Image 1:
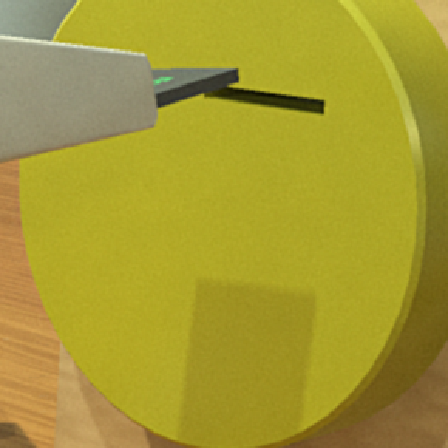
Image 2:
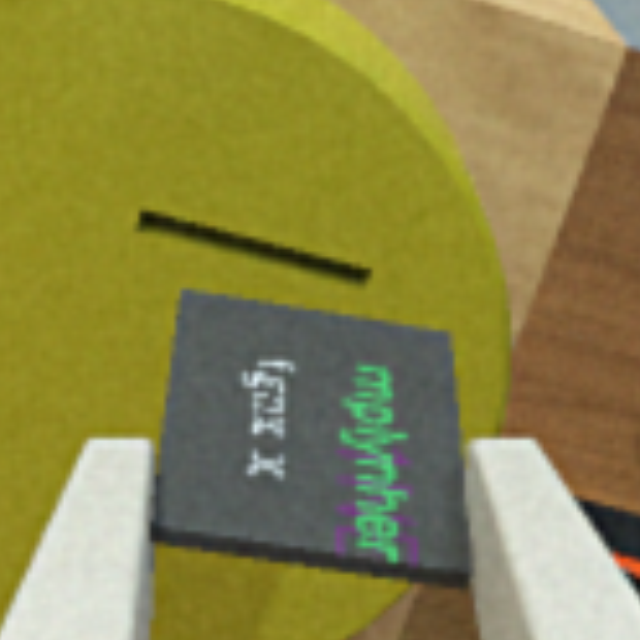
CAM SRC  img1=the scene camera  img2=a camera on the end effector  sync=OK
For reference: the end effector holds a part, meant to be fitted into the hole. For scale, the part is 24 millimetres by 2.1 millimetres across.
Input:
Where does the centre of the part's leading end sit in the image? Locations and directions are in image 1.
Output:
[177, 75]
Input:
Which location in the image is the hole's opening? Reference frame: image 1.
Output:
[262, 99]
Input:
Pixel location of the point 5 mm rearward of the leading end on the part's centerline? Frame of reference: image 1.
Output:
[155, 81]
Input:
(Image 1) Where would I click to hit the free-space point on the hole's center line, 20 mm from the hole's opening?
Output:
[182, 105]
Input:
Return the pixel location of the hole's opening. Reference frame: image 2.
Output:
[254, 250]
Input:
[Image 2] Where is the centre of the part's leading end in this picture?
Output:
[314, 318]
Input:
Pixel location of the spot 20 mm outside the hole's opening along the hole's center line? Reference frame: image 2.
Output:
[257, 331]
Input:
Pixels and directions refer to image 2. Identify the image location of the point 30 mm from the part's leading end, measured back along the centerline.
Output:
[311, 540]
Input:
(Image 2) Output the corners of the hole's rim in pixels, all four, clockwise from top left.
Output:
[141, 209], [372, 269], [364, 291], [135, 231]
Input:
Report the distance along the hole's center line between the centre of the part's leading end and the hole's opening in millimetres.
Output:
26.2 mm
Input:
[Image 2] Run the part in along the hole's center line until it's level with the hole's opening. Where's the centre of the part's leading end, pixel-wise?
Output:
[303, 213]
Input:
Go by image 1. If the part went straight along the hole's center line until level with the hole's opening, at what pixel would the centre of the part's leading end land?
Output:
[283, 68]
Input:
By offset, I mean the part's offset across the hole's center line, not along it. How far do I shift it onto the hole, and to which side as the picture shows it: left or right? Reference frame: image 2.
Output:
5.2 mm to the left
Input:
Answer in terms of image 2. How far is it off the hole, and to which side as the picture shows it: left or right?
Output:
5.2 mm to the right
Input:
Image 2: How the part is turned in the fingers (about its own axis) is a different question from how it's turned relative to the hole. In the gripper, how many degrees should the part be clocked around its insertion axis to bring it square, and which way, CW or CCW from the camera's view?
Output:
9° CCW
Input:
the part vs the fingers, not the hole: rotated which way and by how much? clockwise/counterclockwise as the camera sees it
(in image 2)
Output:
clockwise, 9°
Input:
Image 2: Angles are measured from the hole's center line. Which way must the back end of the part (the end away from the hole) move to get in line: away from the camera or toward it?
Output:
Toward it
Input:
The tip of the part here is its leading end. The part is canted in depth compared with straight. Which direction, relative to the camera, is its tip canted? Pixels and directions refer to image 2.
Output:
Toward the camera
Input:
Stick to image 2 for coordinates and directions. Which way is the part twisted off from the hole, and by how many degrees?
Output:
Counterclockwise, 7°
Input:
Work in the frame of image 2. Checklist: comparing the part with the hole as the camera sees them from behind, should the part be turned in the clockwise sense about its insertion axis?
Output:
Yes
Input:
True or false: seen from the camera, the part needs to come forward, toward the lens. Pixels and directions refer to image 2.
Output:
False
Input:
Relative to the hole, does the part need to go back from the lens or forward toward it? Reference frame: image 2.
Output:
Back from the lens, 3.7 mm.
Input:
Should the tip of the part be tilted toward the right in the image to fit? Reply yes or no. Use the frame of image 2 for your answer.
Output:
no
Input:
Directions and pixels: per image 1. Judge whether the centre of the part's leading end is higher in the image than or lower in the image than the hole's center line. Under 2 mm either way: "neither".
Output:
higher
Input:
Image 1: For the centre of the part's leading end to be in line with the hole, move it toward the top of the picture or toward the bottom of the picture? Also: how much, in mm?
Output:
down, 4.6 mm
